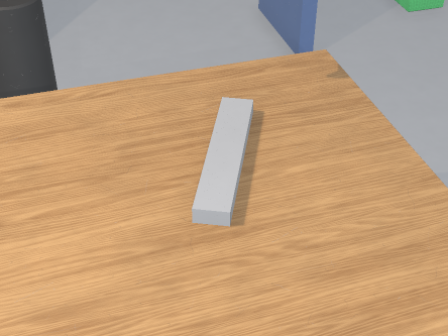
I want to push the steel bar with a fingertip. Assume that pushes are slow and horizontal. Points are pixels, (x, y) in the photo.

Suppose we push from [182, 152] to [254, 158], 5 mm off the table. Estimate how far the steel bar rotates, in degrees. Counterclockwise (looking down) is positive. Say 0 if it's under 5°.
-25
